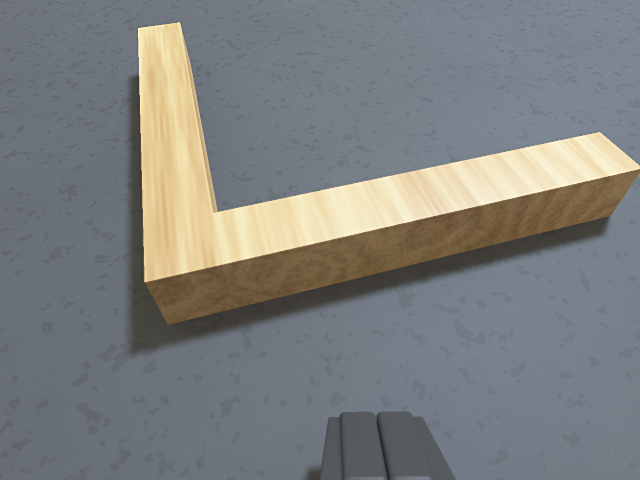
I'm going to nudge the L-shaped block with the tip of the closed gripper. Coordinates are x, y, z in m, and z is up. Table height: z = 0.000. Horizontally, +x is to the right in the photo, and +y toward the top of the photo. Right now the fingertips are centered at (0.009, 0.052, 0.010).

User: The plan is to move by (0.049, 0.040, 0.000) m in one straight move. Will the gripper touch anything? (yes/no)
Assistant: no
